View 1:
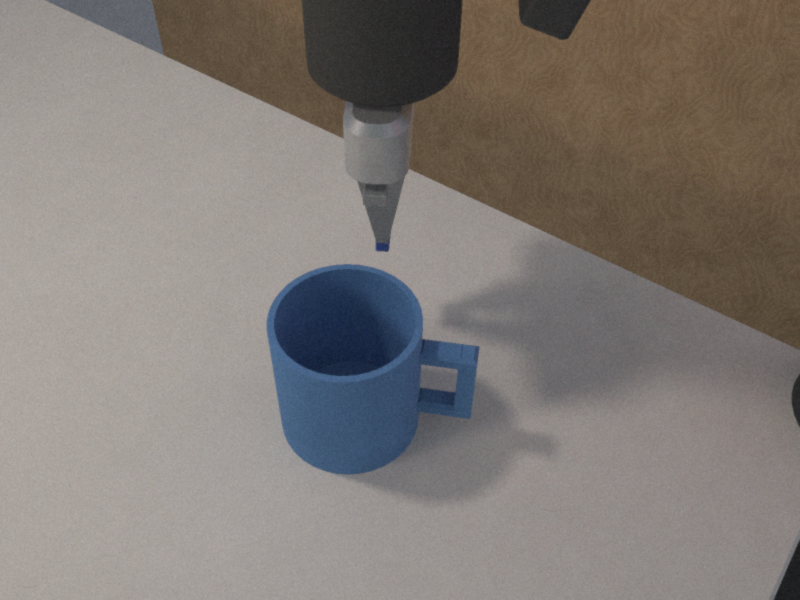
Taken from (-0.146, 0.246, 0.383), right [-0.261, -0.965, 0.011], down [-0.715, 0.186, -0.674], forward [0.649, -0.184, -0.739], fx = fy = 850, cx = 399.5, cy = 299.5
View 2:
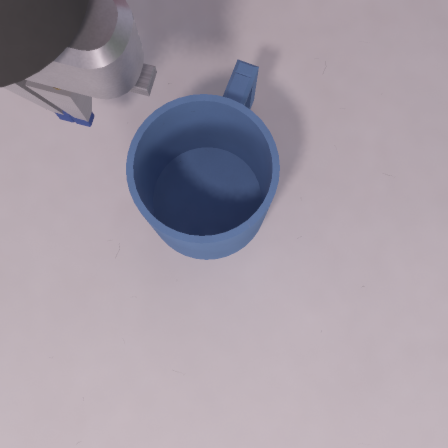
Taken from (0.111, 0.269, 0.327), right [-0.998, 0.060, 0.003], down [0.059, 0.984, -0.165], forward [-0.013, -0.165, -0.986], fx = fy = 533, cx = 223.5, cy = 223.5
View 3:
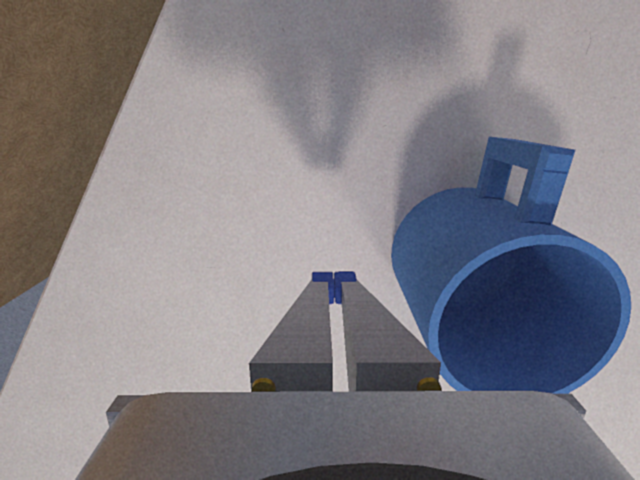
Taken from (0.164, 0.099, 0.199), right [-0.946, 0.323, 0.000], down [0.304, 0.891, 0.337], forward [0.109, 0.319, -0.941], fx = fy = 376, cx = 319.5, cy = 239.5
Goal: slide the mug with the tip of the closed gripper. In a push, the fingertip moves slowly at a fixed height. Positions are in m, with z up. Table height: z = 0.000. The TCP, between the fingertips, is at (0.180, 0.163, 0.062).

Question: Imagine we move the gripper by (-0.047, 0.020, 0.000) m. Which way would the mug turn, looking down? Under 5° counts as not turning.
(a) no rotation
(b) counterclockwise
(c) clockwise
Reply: a

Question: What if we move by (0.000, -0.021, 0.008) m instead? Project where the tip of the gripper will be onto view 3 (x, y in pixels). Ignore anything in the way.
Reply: (316, 239)

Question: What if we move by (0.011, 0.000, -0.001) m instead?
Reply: (307, 286)

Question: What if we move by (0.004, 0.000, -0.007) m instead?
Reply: (324, 274)

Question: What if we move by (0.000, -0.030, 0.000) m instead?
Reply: (308, 210)
